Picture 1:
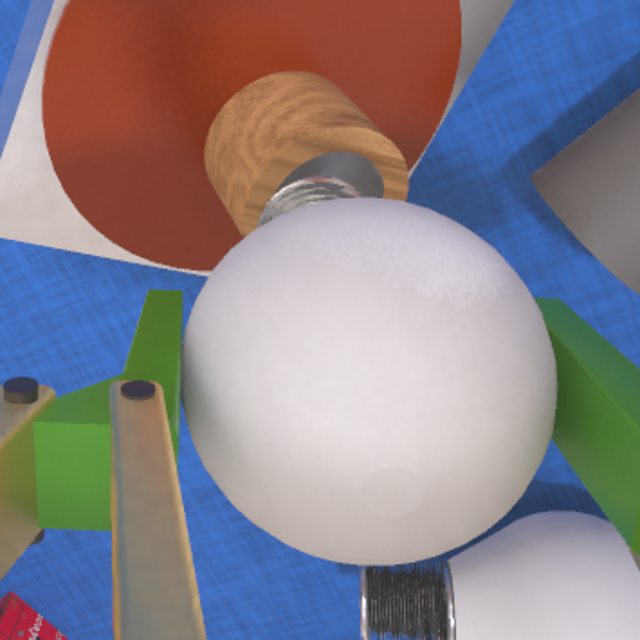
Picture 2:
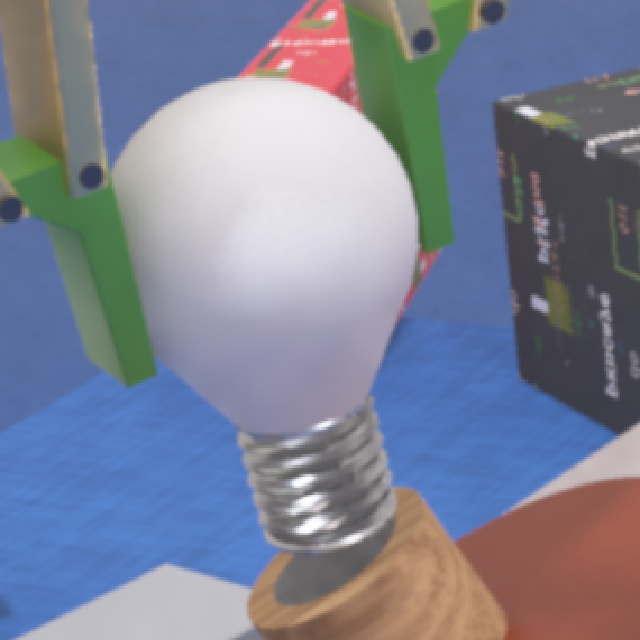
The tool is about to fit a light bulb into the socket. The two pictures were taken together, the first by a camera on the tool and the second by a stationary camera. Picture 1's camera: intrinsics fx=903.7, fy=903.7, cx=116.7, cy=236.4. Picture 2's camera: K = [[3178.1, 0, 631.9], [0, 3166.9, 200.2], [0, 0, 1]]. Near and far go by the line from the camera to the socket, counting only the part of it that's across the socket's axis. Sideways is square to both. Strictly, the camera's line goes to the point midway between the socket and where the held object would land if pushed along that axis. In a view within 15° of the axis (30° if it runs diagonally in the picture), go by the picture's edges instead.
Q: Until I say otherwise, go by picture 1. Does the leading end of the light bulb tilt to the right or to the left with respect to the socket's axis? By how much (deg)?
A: 7° right
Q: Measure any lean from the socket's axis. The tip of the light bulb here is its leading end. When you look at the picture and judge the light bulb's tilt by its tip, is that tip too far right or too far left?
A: The tip is too far right.
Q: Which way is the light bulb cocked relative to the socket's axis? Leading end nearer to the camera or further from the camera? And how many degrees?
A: 19° further
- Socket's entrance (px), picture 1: (326, 205)
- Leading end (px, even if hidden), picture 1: (315, 229)
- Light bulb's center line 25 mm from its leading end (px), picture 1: (330, 280)
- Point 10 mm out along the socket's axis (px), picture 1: (345, 230)
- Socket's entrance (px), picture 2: (334, 556)
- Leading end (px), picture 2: (331, 522)
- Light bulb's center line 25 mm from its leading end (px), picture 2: (301, 403)
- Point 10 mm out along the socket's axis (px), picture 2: (304, 515)
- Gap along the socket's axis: 4.2 mm
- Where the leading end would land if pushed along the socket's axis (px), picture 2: (344, 539)
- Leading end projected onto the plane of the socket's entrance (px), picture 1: (307, 218)
